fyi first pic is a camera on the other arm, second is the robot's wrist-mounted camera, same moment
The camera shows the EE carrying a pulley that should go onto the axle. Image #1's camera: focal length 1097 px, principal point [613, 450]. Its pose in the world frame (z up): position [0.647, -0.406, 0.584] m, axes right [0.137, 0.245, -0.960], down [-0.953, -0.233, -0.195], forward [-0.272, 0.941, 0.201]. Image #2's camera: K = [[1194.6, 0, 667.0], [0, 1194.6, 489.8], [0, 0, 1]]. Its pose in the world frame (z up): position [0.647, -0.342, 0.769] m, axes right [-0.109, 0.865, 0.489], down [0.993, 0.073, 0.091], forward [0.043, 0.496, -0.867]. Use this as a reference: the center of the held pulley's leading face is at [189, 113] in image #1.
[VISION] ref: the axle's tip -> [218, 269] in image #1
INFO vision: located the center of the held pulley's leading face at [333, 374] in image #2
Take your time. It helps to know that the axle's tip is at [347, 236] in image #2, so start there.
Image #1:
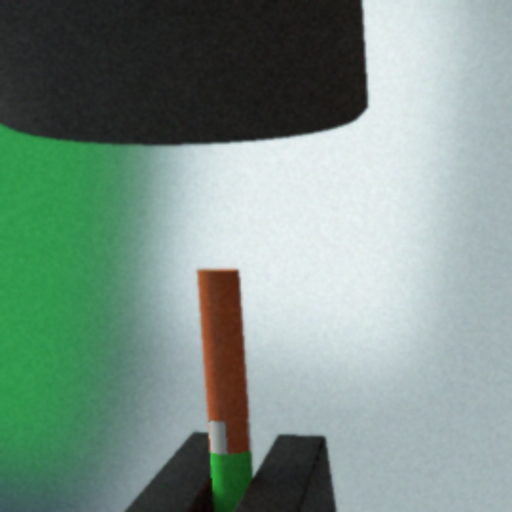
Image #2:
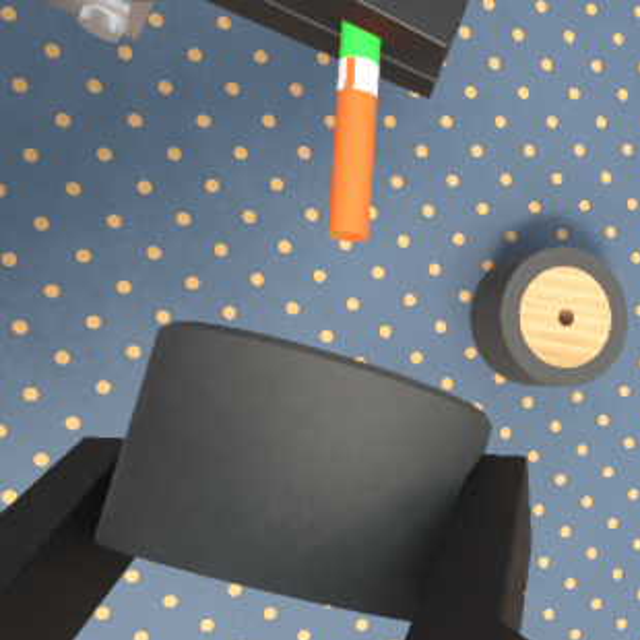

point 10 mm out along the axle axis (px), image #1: [210, 162]
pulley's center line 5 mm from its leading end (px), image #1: [182, 56]
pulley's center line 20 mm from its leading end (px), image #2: [276, 570]
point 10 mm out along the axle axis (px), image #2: [341, 334]
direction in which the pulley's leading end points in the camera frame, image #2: [0.25, -0.96, 0.10]
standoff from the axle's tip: 14.4 mm
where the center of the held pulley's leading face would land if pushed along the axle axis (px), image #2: [343, 232]
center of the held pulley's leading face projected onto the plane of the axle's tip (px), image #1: [200, 269]
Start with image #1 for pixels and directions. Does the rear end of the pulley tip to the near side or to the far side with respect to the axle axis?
near side
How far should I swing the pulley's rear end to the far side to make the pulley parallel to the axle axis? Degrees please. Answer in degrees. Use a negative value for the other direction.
12
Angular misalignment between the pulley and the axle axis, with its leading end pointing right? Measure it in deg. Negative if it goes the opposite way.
3
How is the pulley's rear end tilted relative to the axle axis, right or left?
left
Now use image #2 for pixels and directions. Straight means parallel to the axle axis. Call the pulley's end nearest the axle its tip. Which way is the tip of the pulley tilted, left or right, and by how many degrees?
Right, 12 degrees
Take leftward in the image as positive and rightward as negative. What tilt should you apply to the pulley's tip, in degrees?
12°
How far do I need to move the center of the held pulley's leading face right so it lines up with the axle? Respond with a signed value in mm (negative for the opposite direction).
0.5
